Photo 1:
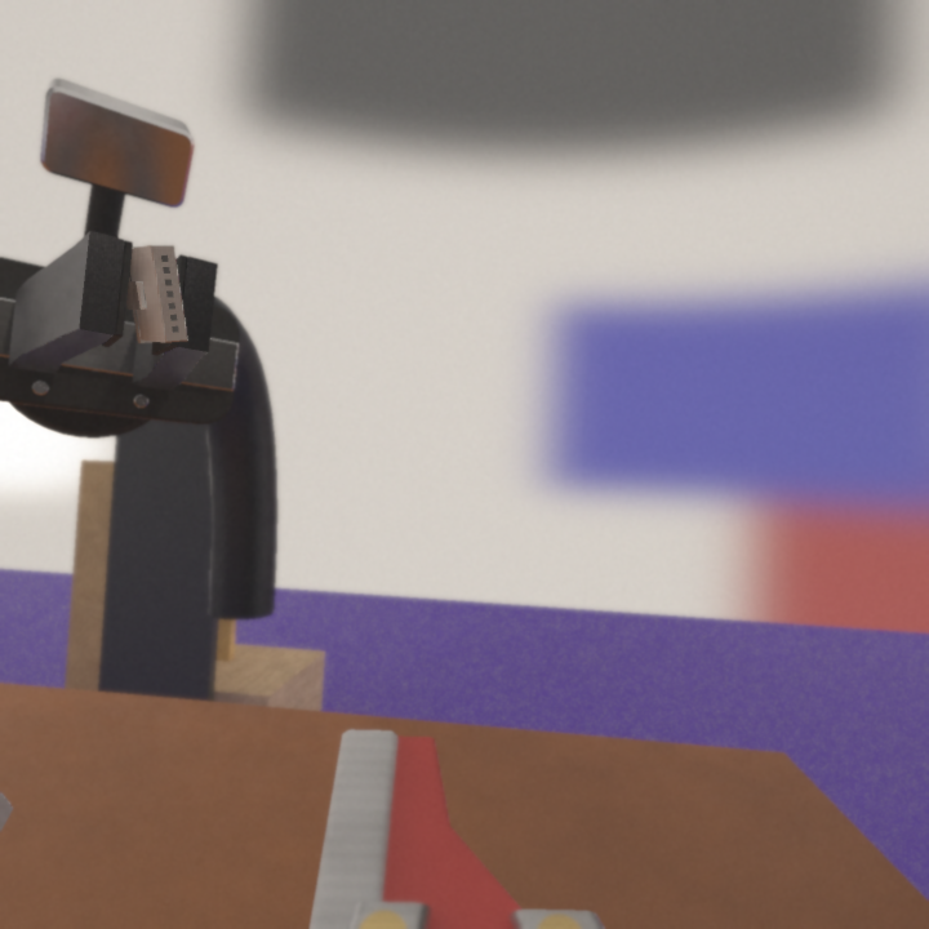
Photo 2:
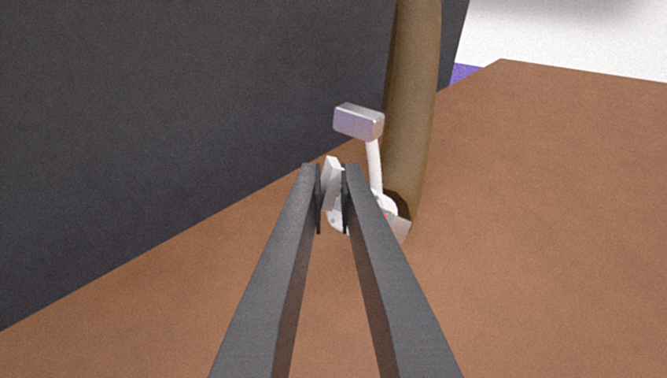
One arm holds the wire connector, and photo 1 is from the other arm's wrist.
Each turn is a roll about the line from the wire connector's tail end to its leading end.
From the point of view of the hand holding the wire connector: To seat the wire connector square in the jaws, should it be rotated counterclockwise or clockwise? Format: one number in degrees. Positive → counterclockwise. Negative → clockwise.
+16

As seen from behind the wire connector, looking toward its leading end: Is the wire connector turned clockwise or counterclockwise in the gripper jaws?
clockwise

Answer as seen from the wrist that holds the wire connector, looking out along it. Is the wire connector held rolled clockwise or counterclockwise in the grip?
clockwise

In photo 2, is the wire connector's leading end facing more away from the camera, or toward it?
away
